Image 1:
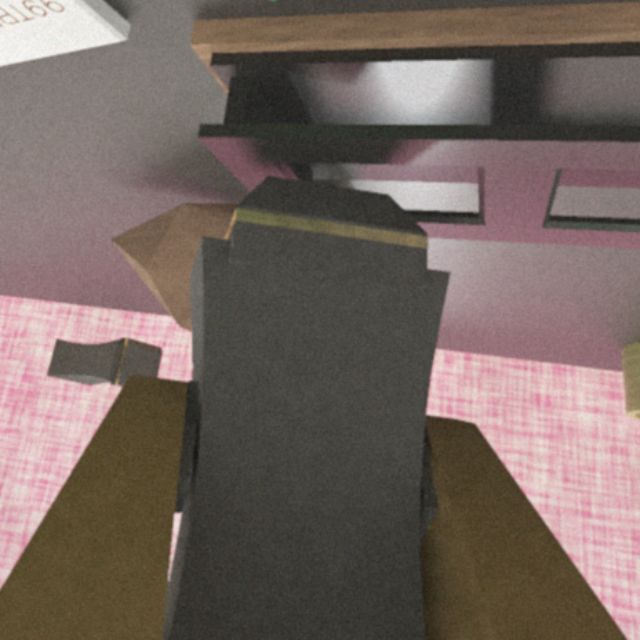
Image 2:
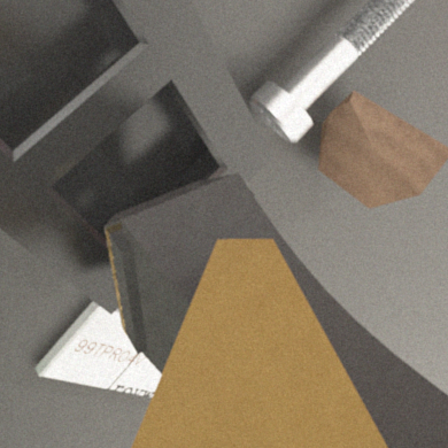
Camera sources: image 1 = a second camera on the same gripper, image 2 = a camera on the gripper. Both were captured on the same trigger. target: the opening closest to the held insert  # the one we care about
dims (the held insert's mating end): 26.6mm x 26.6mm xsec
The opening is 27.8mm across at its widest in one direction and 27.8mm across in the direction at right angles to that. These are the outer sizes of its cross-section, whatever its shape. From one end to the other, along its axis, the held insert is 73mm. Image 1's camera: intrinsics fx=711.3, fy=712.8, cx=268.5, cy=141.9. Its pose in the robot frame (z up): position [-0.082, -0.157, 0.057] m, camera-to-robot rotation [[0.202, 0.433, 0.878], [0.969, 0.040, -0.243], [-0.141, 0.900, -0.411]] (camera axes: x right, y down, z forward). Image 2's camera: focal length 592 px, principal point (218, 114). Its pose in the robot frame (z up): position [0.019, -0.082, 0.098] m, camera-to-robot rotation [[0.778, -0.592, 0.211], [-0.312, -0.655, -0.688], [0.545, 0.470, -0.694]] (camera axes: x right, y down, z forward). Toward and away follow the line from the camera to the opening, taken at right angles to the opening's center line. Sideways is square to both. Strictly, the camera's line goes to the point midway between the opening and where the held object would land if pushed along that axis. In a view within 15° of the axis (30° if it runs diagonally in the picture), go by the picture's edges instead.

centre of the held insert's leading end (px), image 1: (314, 205)
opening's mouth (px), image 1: (387, 196)
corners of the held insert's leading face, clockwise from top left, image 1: (268, 175), (388, 194), (354, 231), (250, 215)
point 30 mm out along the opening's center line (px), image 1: (374, 394)
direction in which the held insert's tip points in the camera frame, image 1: [0.09, -0.90, 0.43]
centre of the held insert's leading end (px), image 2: (161, 231)
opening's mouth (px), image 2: (147, 178)
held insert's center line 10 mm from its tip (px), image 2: (184, 262)
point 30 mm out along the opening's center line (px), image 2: (243, 270)
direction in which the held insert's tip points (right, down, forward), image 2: [-0.52, -0.44, 0.73]
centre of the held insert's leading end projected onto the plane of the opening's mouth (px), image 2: (152, 222)
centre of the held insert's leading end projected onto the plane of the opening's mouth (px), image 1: (317, 184)
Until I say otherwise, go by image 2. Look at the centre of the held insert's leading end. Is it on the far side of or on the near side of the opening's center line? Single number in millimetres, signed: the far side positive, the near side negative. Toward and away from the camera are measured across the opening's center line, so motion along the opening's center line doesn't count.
10.2
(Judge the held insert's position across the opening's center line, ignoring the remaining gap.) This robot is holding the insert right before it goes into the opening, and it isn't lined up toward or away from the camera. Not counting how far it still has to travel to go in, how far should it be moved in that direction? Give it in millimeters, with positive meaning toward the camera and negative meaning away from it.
+10.2 mm
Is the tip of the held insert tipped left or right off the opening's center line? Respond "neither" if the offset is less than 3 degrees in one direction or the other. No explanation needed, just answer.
right
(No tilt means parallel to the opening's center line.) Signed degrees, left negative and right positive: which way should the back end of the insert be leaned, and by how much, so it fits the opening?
+4°
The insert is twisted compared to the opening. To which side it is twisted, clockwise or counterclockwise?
Clockwise
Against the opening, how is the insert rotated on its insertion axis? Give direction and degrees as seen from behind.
Clockwise 25°
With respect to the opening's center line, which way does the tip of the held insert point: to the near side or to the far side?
far side
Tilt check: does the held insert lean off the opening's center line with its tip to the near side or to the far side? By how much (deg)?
far side, 3 degrees
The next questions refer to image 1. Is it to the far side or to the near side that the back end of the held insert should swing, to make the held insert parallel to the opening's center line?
far side
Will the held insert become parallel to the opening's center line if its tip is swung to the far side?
no
